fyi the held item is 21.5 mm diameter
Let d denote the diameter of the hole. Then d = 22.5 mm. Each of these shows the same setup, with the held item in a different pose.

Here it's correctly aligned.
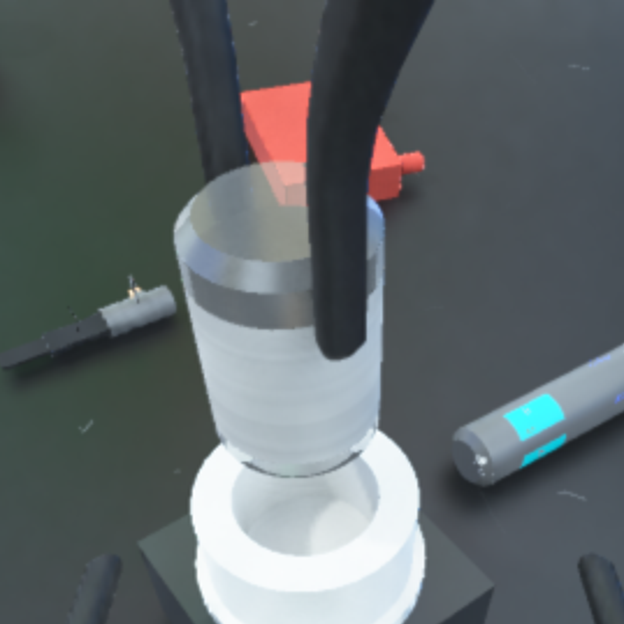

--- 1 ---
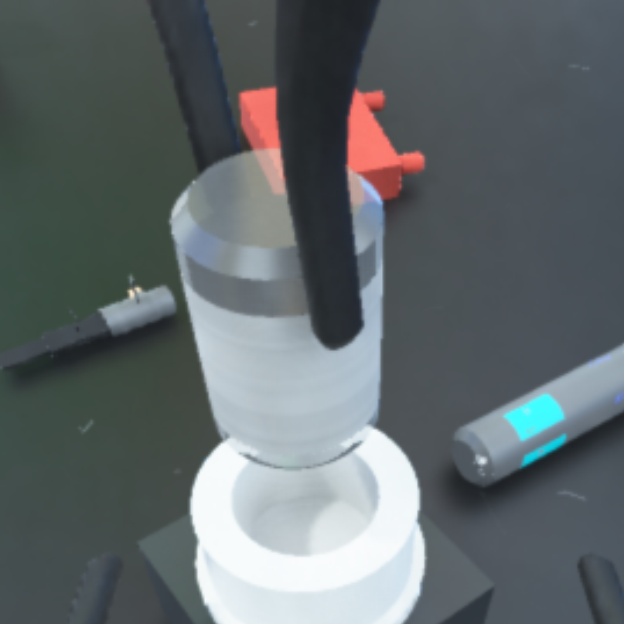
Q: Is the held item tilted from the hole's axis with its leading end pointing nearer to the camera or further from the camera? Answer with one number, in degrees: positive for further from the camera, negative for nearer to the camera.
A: 0.1
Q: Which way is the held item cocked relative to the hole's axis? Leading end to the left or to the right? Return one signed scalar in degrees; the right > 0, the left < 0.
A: 0.1
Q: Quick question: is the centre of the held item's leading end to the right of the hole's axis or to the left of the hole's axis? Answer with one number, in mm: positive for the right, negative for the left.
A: 0.0
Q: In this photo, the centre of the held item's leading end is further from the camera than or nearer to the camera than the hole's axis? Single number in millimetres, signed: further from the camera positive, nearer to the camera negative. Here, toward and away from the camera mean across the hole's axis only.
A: 0.4

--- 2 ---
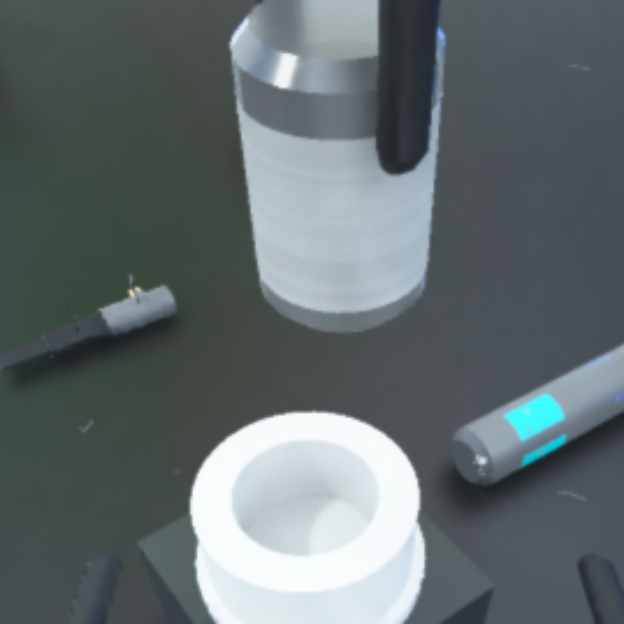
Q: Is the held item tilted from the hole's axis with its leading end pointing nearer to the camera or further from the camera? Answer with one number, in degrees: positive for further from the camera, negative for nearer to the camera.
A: 0.0
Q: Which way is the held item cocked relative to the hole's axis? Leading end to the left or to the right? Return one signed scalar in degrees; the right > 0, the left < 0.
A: 0.0
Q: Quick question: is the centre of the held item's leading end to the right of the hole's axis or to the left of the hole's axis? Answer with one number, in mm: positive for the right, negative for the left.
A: 6.9
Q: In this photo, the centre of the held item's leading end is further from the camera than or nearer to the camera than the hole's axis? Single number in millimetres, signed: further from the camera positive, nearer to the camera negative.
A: 13.7

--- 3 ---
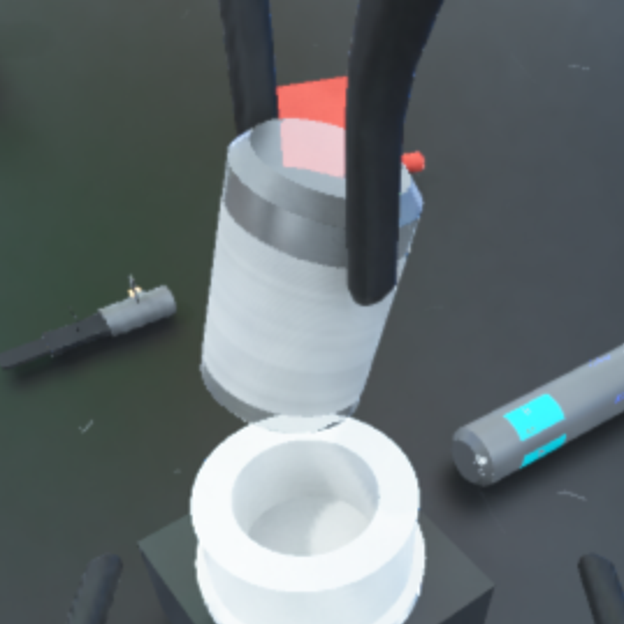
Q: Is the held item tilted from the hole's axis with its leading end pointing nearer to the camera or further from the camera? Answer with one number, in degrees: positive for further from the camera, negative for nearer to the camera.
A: -4.6
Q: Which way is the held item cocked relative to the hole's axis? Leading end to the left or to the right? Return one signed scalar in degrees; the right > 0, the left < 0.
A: -15.7
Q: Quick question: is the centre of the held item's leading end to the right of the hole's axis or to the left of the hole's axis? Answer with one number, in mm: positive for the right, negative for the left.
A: -2.1
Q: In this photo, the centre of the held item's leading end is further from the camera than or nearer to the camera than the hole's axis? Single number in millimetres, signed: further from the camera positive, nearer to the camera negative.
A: 5.3

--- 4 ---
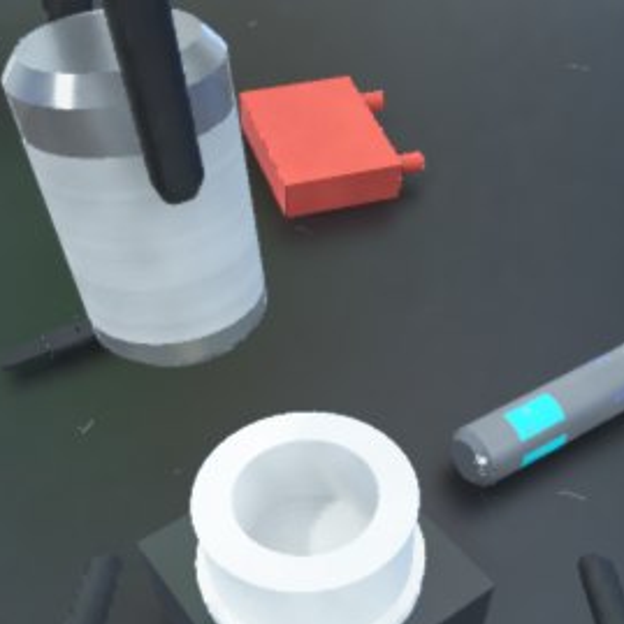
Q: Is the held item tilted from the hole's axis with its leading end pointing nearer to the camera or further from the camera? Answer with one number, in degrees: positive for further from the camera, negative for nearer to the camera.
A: -4.9
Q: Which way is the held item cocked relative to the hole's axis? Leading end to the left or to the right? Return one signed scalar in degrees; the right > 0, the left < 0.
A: 1.5
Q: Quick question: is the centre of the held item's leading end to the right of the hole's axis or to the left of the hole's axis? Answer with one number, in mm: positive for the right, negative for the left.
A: -12.4
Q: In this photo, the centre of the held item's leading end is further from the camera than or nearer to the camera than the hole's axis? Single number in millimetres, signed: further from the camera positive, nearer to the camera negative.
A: 9.2

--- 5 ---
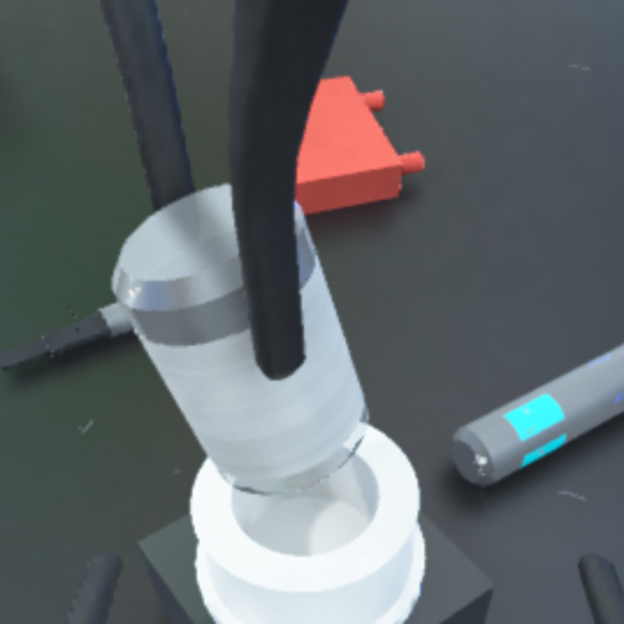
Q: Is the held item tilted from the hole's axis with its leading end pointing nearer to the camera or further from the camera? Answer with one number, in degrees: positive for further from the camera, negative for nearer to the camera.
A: -6.2
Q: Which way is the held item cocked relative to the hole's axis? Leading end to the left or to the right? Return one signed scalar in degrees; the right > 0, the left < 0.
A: 14.1
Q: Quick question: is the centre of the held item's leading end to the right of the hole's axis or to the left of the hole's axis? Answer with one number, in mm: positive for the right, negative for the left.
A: -0.8
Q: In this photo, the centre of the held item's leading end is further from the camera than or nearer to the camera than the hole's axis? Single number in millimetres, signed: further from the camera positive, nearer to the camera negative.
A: -2.1

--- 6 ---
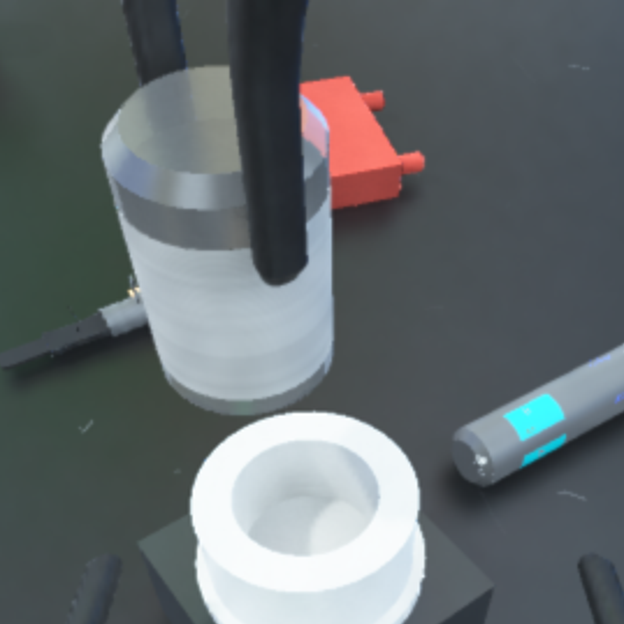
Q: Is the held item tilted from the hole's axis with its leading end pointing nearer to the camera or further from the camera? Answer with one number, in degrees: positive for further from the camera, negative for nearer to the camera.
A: 3.7
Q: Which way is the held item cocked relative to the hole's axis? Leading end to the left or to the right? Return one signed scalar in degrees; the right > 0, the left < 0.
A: -0.6
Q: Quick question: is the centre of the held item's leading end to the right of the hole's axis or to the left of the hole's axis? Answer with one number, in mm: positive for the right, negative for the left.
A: -5.3
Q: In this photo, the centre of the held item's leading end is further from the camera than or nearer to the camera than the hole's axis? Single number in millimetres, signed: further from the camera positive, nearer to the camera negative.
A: 4.5

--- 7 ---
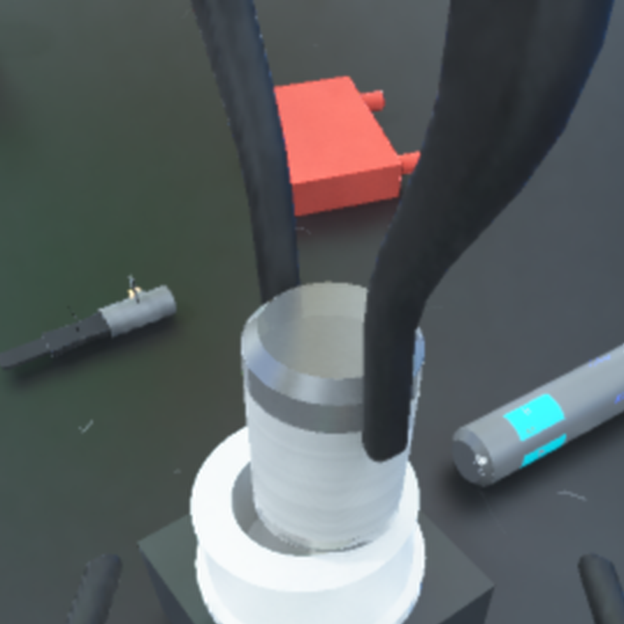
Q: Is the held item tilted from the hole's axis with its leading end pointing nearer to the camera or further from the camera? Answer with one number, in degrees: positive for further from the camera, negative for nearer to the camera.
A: -1.8
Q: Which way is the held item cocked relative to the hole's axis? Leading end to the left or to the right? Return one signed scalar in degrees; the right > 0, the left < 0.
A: -3.6
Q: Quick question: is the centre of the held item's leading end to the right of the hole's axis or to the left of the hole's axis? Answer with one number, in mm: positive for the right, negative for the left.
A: 3.2
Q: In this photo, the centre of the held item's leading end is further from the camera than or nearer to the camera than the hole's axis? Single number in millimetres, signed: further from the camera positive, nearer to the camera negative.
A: -2.4
